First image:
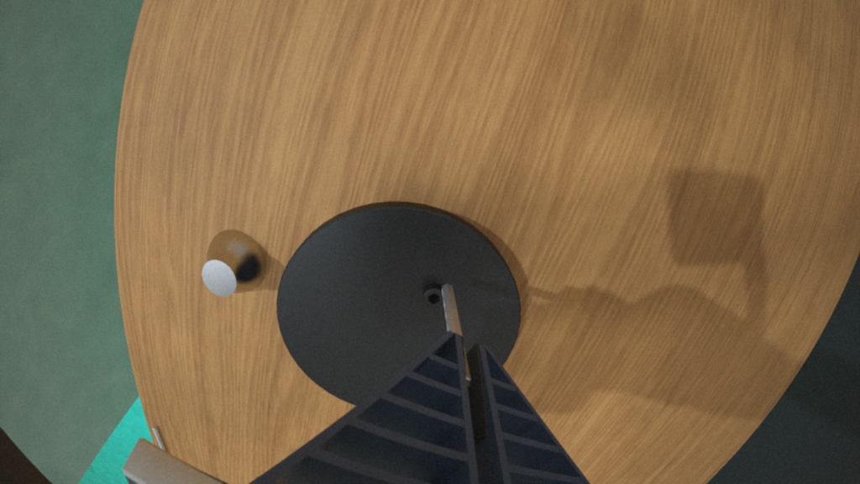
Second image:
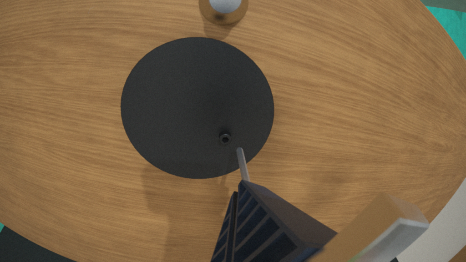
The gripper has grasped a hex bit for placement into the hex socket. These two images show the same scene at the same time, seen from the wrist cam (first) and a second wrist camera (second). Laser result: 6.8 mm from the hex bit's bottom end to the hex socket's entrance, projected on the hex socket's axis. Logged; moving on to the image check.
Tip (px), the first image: [447, 288]
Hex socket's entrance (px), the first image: [433, 298]
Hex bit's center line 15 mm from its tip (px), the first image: [450, 311]
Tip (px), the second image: [239, 149]
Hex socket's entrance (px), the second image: [225, 139]
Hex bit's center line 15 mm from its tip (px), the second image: [242, 164]
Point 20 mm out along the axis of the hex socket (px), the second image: [227, 159]
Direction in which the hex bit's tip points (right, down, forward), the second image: [-0.09, -0.49, 0.86]
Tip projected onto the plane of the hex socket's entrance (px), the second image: [238, 143]
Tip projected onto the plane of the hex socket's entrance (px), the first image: [445, 279]
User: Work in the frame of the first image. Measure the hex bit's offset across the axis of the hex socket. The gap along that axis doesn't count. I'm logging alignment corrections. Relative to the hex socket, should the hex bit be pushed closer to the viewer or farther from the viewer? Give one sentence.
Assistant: It should be pushed farther from the viewer.
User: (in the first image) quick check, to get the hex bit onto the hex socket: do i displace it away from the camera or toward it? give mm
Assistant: away from the camera, 7.3 mm
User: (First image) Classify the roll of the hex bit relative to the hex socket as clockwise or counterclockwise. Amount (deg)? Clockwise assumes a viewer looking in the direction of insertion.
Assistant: 2° clockwise
